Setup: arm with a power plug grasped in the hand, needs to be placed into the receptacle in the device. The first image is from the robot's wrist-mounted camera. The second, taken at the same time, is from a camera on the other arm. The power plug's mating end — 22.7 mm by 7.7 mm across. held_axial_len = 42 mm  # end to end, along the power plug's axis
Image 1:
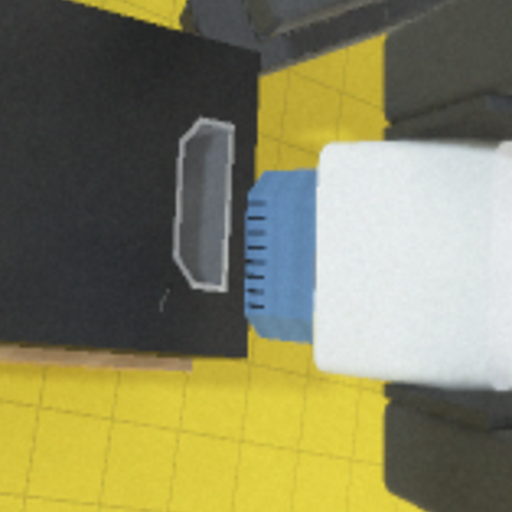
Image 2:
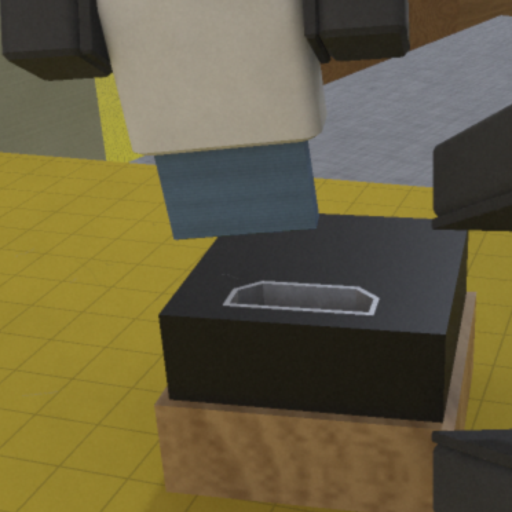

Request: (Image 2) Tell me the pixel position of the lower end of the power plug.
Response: [248, 224]
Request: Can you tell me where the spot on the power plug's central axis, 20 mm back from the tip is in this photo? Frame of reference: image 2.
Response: [225, 102]
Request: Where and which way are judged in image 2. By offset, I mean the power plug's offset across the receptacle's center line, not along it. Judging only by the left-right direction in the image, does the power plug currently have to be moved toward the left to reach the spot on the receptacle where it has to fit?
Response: No
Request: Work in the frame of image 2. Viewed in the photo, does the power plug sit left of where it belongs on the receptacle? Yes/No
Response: Yes
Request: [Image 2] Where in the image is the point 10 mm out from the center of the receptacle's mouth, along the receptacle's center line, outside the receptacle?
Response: [300, 240]
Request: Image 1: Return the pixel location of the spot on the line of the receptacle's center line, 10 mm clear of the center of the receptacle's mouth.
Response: [247, 196]
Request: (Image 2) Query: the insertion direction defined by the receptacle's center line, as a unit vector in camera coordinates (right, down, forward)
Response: [0.03, 0.88, 0.47]
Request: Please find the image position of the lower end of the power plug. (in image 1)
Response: [265, 254]
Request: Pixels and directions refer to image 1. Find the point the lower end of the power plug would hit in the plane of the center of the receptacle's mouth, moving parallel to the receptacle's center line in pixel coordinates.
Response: [207, 260]
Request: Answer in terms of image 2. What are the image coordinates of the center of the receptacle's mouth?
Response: [303, 297]
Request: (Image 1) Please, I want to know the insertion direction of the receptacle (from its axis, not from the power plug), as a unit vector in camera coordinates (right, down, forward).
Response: [-0.64, 0.06, 0.76]
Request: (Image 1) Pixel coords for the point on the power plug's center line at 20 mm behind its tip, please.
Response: [375, 259]
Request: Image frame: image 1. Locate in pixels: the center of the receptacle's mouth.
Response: [203, 203]
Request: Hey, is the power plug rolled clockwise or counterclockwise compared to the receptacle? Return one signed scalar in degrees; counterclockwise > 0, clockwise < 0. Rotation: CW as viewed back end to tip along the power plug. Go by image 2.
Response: 6
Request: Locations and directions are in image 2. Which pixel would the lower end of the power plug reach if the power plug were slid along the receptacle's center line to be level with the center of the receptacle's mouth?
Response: [254, 297]
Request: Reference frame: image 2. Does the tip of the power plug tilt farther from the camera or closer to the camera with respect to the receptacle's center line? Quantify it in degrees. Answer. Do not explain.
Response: 2° farther
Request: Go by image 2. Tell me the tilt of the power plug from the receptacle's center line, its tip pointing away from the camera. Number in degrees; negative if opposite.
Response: 2
